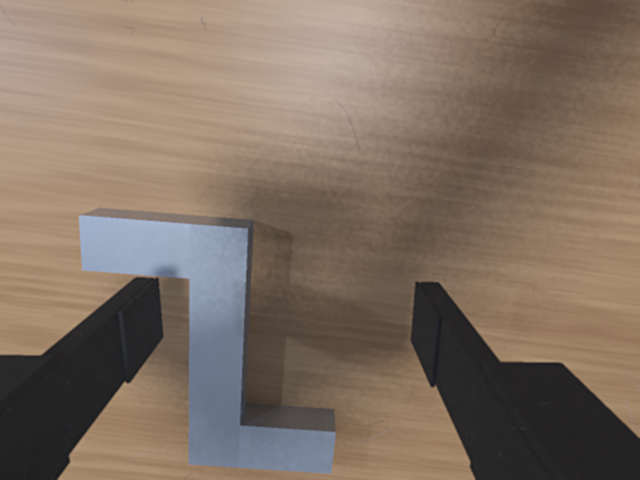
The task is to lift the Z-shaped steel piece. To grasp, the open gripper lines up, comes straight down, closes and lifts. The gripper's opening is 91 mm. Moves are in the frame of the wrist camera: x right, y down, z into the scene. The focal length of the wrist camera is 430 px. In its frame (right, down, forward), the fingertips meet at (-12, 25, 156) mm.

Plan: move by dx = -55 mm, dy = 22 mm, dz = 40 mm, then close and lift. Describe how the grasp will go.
It's held firmly, and lifts cleanly.
